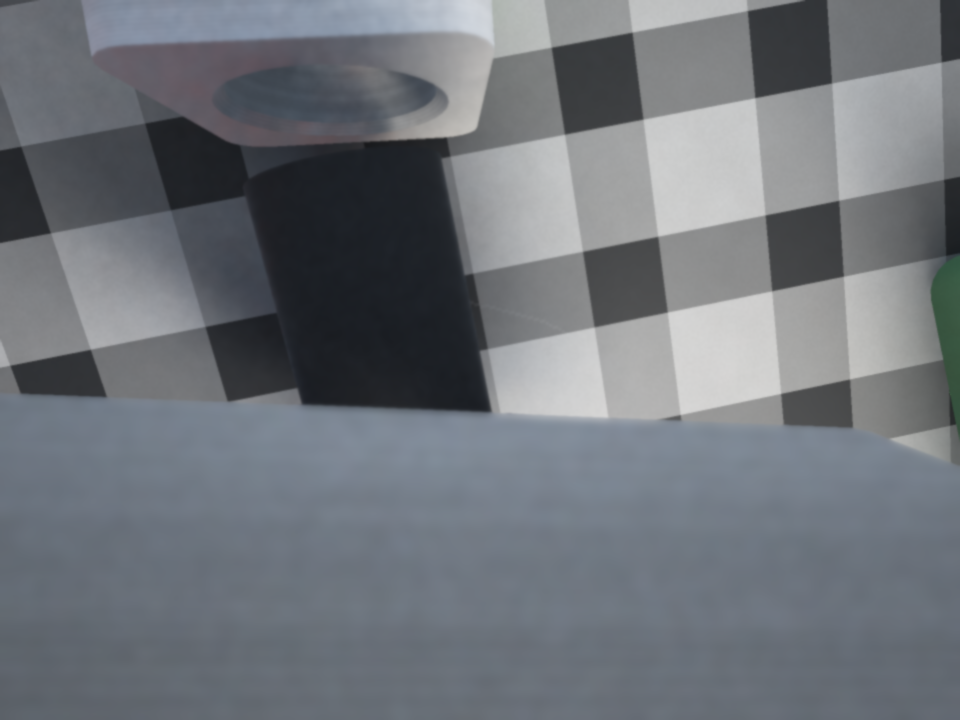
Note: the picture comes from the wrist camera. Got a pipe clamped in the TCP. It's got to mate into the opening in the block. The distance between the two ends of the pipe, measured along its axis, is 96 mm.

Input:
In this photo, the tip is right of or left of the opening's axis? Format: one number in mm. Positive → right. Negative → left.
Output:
0.3
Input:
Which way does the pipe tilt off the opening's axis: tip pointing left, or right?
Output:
Left
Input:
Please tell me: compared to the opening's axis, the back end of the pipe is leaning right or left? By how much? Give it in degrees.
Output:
Right, 7 degrees
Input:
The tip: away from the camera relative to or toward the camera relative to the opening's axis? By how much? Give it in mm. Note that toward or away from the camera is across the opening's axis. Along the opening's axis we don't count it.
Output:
Away, 1.0 mm
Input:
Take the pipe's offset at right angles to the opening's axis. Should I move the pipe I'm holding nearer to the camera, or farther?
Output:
I should move it nearer.
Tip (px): [345, 174]
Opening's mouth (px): [336, 107]
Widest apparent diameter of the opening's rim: 211 px
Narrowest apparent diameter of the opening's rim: 63 px
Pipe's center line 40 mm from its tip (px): [395, 385]
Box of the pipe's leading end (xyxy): [243, 146, 440, 197]
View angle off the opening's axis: 74 degrees
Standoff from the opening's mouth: 11.1 mm
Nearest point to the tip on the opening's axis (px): [344, 173]
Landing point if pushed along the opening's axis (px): [338, 109]
